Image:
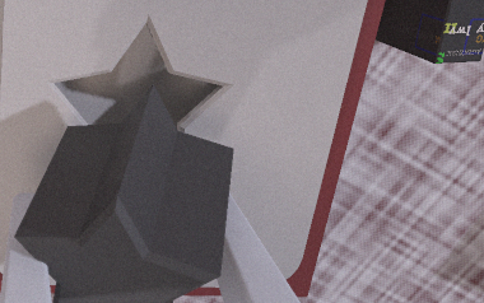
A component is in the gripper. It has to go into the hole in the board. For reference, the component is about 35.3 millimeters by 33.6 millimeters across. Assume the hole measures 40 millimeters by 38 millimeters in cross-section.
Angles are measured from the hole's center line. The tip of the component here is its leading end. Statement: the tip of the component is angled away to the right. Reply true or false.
true
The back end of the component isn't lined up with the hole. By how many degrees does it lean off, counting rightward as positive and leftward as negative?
-20.7°
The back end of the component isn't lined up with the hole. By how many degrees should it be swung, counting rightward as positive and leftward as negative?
+20.7°
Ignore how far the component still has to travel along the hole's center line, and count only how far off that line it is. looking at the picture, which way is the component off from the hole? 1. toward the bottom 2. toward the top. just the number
1
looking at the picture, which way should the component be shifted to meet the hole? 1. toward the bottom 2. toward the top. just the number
2
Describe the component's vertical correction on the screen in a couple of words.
Move it up
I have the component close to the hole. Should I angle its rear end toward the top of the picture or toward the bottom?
Top
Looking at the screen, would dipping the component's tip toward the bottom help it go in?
Yes
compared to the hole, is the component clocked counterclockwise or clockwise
counterclockwise
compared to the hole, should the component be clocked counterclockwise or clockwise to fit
clockwise
